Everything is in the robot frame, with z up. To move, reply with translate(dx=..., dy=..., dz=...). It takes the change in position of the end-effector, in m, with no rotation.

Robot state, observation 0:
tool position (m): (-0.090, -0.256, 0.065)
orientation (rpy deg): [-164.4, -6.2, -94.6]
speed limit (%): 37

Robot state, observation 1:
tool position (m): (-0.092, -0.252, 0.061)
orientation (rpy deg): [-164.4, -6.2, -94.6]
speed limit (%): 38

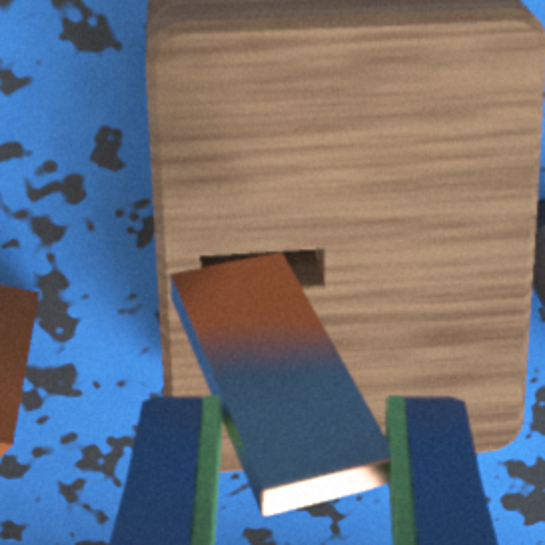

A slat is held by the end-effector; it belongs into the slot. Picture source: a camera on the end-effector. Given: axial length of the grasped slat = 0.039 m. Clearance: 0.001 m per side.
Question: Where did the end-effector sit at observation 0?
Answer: (-0.090, -0.256, 0.065)
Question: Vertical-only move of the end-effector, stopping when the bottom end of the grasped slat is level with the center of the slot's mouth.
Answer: translate(dx=0.000, dy=0.000, dz=-0.009)
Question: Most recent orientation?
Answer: [-164.4, -6.2, -94.6]
